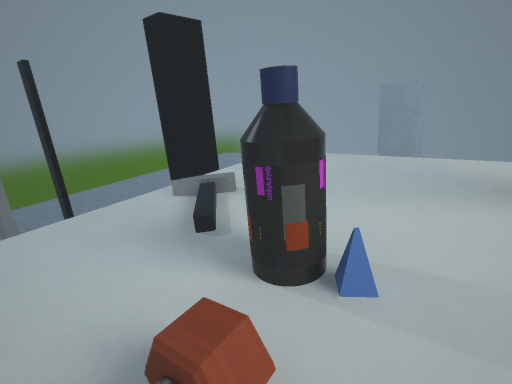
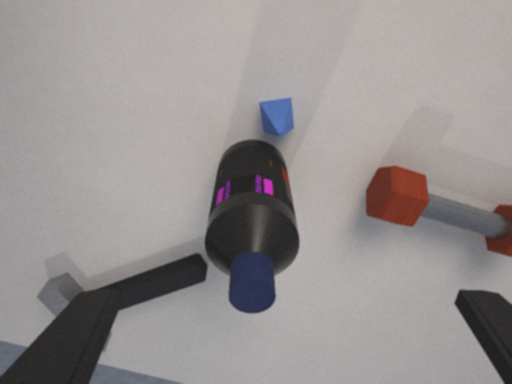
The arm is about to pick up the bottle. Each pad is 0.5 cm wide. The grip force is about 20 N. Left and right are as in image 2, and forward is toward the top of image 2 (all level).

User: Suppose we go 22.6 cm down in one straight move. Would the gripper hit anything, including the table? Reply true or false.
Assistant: false
